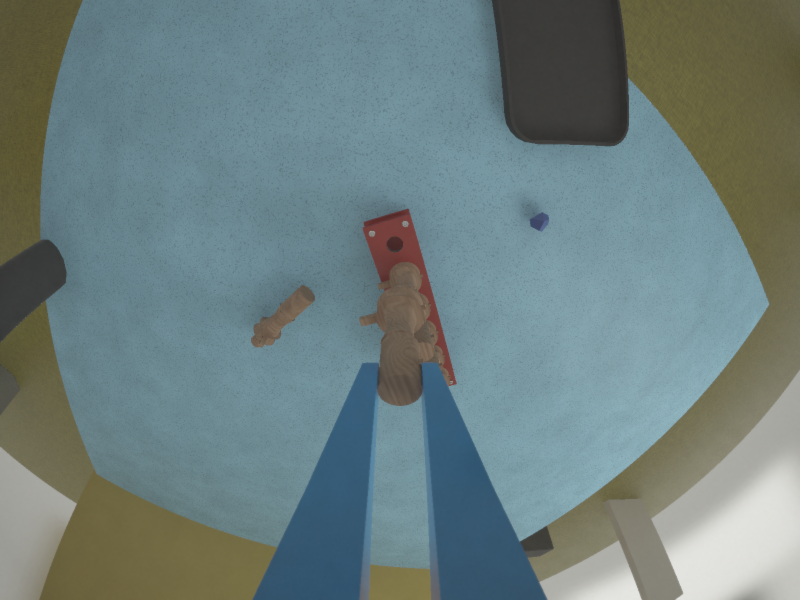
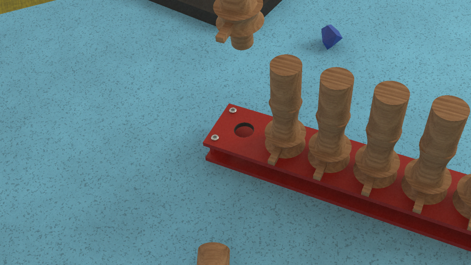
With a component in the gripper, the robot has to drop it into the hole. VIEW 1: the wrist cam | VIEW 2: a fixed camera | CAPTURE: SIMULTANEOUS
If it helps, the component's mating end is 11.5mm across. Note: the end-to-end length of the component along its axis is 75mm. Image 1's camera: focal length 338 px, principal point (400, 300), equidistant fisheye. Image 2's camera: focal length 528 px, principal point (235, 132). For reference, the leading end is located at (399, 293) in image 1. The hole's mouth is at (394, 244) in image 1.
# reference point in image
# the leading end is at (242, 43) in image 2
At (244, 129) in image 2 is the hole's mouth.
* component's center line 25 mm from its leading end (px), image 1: (399, 318)
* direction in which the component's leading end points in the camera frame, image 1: [0.00, -0.50, 0.87]
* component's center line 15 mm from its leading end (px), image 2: (239, 19)
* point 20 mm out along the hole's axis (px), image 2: (242, 106)
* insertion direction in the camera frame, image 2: [0.06, 0.67, 0.74]
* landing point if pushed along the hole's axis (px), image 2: (248, 132)
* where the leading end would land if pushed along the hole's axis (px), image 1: (394, 249)
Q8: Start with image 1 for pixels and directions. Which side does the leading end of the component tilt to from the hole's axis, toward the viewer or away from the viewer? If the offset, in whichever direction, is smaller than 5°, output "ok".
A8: ok
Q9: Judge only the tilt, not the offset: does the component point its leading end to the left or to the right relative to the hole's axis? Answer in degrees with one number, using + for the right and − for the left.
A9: 3.1
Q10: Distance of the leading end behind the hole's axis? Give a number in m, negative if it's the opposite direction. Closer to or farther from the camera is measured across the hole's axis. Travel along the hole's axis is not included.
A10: 0.0036
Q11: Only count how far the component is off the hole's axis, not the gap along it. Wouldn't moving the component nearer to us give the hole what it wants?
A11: Yes
